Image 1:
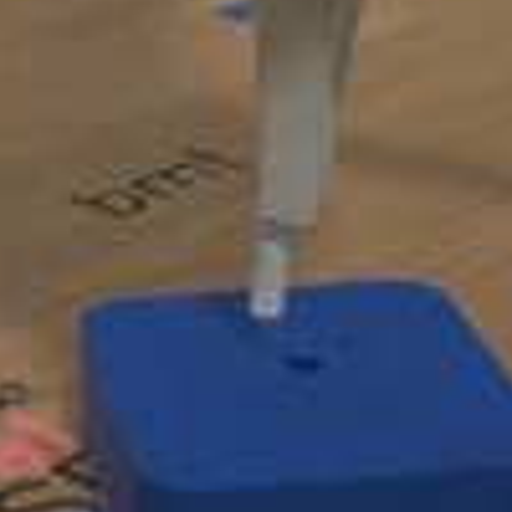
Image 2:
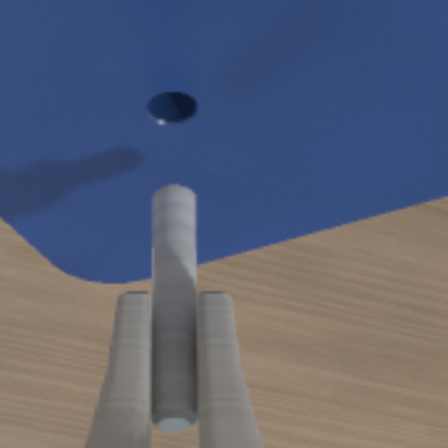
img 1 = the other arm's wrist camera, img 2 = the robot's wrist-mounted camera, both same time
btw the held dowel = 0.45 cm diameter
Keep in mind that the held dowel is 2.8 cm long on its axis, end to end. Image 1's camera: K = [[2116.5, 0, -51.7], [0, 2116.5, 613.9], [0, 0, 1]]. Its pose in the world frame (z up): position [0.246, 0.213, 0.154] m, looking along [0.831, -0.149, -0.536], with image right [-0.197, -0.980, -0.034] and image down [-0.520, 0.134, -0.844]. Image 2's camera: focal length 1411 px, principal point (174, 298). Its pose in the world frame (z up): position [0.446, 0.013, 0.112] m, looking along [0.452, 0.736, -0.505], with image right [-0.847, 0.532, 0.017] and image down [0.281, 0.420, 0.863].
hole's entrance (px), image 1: (303, 364)
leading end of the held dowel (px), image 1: (266, 316)
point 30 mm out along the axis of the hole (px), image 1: (316, 163)
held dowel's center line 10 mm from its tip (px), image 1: (272, 250)
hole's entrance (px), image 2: (172, 108)
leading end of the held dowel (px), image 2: (174, 193)
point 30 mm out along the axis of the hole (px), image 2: (177, 362)
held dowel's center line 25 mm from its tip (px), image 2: (174, 401)
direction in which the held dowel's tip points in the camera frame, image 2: [0.00, -0.84, 0.54]
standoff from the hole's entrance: 6.7 mm
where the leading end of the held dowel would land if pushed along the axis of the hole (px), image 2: (173, 141)
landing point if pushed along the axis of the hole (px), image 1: (264, 359)
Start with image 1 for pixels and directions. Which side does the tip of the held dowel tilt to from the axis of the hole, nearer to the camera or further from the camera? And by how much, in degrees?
nearer, 1°
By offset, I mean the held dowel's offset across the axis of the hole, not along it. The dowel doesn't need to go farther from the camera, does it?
No, it doesn't.
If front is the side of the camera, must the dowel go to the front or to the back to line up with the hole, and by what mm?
To the front, 1.1 mm.
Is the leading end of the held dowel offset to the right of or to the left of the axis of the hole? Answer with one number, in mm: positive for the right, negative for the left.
-5.6
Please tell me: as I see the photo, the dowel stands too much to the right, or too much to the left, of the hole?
Too much to the left
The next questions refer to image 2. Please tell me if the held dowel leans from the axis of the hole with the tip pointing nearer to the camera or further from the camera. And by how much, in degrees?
further, 2°
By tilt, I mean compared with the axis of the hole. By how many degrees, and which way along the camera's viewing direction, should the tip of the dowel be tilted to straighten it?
2° toward the camera
